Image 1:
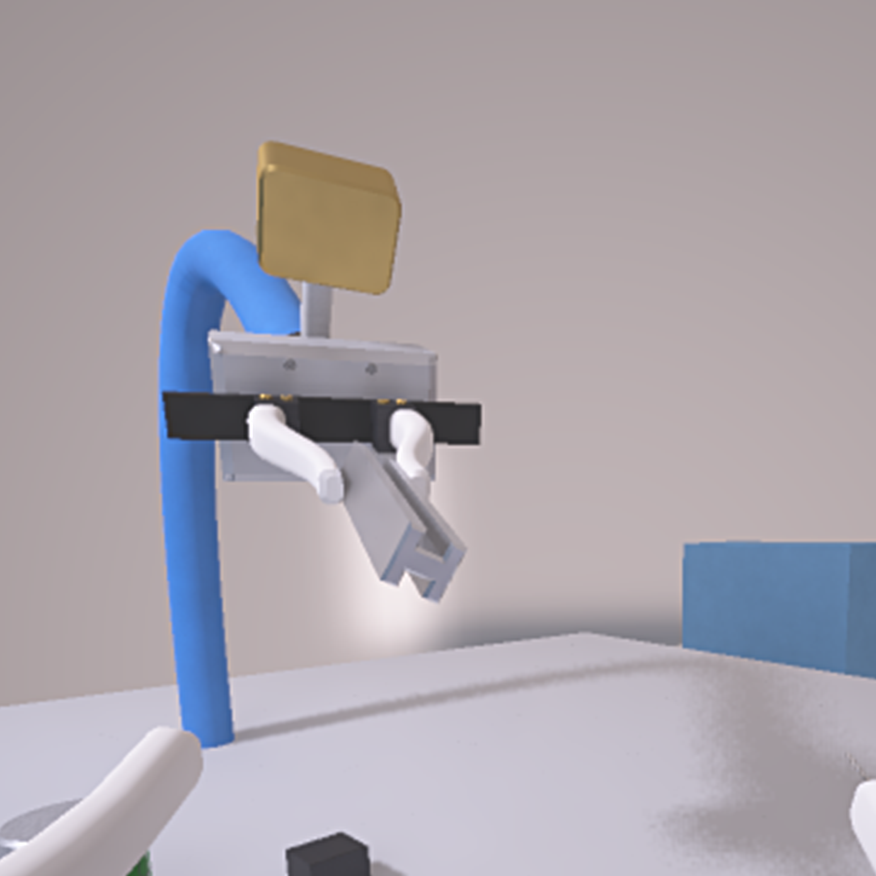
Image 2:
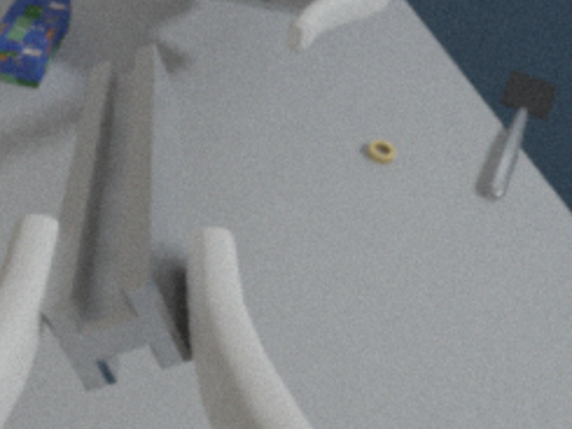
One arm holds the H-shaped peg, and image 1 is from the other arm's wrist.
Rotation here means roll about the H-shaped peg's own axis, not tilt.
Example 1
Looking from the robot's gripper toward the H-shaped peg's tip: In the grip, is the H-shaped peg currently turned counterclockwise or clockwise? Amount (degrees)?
counterclockwise, 26°
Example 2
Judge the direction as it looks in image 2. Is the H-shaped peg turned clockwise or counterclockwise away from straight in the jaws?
counterclockwise
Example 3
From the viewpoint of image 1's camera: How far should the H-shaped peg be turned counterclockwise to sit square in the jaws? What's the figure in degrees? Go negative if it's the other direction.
26
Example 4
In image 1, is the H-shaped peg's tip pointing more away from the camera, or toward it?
toward
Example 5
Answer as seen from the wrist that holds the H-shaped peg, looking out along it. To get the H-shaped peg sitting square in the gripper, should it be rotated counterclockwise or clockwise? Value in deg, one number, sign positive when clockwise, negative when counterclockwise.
26
